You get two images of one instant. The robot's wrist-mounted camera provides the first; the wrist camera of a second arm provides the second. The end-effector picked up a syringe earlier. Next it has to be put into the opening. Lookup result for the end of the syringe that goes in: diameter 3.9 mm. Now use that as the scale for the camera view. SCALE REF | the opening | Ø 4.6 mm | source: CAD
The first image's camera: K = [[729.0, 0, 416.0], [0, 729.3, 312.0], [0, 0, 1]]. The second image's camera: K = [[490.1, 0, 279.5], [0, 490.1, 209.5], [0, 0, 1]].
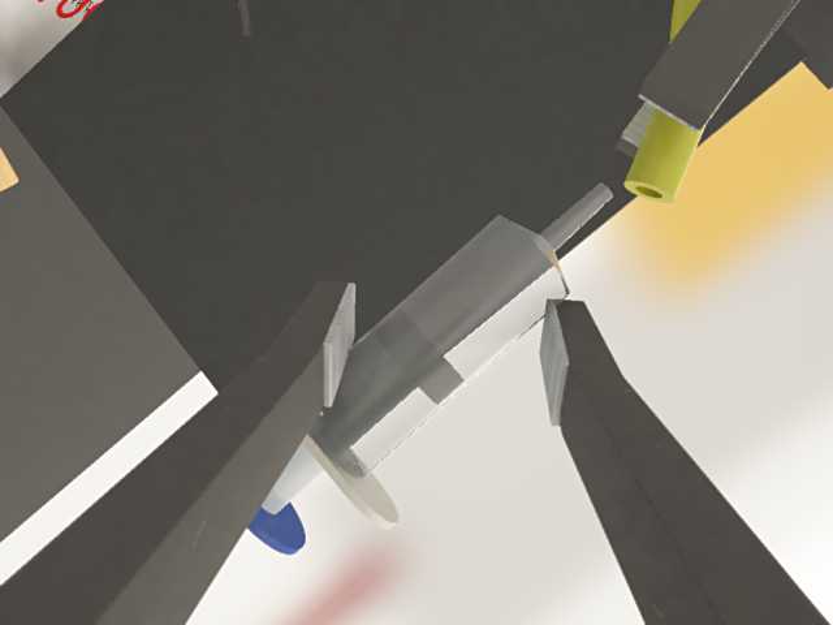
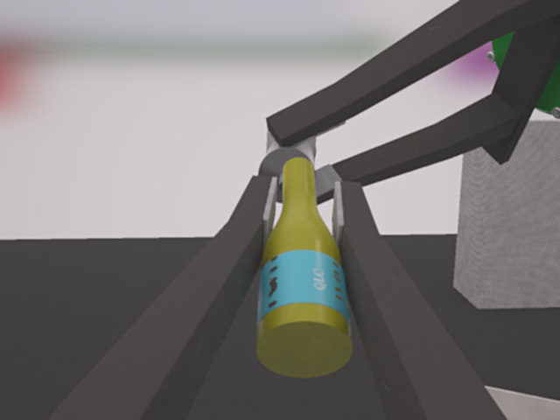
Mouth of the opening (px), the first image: (648, 192)
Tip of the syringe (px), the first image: (606, 189)
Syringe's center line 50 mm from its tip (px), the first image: (385, 387)
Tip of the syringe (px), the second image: (284, 186)
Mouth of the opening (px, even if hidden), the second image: (298, 170)
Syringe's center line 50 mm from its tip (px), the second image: (289, 160)
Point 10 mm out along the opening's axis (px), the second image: (297, 150)
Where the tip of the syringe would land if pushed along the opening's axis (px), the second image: (284, 189)
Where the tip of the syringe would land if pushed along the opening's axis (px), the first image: (608, 183)
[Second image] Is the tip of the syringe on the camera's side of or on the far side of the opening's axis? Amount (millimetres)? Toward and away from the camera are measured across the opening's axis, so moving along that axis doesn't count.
Far side, 6.2 mm
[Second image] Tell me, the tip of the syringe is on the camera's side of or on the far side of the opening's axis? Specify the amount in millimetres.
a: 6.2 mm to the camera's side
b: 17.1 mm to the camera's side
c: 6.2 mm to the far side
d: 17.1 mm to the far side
c
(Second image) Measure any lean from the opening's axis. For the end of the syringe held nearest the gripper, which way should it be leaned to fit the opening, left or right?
left
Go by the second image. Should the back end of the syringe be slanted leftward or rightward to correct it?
It should be slanted leftward.
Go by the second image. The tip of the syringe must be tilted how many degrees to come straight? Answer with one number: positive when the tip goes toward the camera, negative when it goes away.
-25°
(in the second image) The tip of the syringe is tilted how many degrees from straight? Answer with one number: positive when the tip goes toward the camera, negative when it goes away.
+25°
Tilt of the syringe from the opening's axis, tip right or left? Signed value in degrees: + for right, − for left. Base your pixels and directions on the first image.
25
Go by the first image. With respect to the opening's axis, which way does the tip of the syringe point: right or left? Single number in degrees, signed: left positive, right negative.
-25
